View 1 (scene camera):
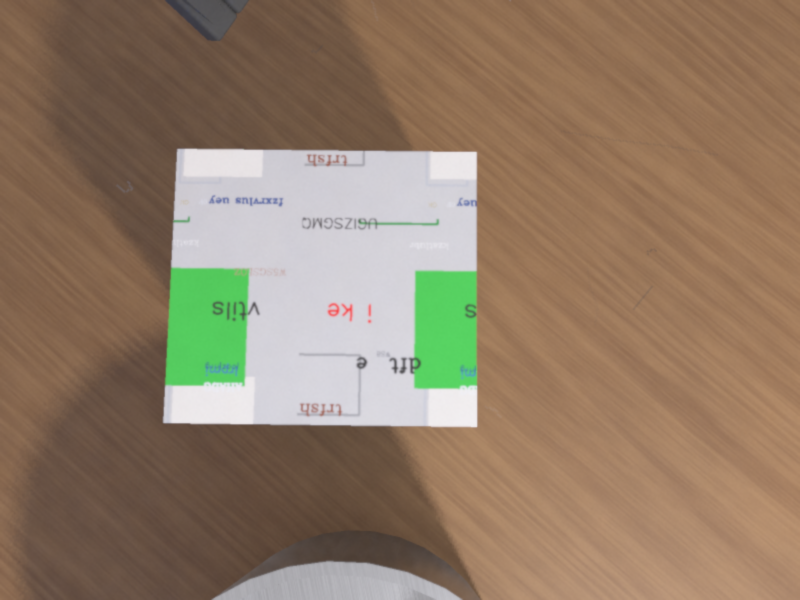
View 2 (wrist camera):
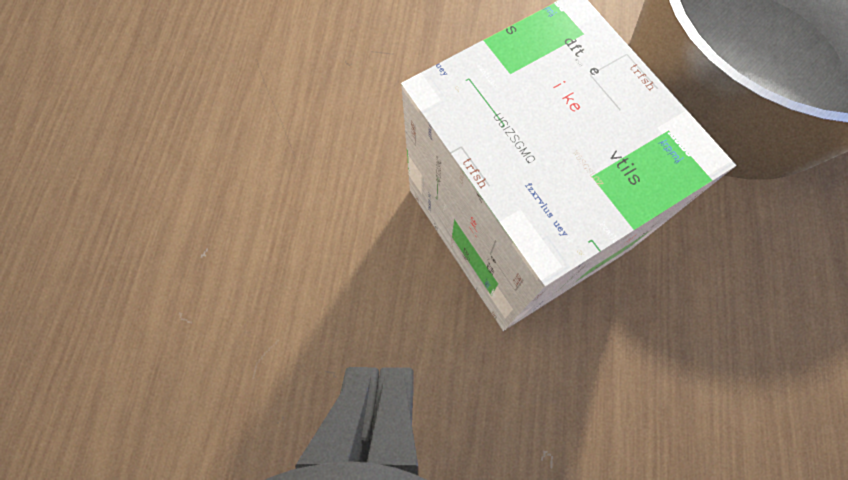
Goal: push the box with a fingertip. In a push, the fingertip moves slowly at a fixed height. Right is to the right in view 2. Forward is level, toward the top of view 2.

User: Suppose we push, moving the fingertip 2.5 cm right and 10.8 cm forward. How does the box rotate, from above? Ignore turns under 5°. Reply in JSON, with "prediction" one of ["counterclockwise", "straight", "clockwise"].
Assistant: {"prediction": "clockwise"}
